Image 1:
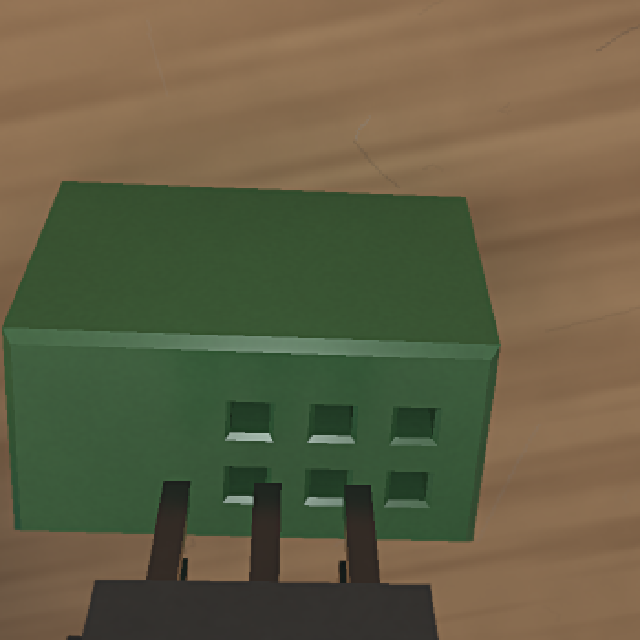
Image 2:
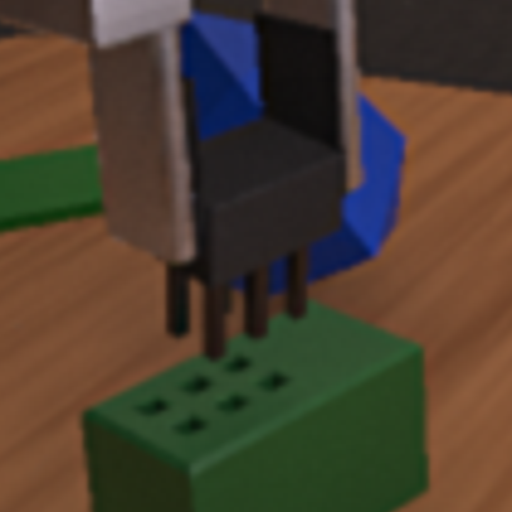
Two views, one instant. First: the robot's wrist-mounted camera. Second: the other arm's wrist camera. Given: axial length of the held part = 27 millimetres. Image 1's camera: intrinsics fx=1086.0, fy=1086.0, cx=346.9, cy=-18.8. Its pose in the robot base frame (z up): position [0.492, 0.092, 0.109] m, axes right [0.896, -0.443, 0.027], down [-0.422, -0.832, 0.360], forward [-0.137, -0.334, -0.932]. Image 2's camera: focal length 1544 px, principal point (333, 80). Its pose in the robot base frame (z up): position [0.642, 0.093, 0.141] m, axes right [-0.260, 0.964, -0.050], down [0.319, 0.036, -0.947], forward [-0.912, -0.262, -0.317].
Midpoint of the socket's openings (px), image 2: (212, 392)
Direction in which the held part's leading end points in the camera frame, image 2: [-0.03, 0.91, 0.41]
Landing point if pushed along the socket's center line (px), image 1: (269, 457)
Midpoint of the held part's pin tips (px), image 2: (237, 323)
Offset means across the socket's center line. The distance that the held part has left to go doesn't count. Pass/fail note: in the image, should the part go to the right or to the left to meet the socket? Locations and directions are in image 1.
To the right
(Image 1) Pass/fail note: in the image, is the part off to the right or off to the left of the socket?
Off to the left
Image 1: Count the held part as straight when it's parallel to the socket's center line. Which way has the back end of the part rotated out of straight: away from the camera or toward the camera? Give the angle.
Toward the camera, 7°
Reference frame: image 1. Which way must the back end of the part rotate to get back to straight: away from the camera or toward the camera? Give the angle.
Away from the camera, 7°
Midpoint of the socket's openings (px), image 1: (330, 456)
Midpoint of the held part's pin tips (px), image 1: (265, 532)
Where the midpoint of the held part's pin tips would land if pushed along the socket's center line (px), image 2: (241, 376)
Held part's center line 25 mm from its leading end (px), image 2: (238, 174)
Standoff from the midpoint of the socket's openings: 0.88 cm
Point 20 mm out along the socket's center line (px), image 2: (202, 269)
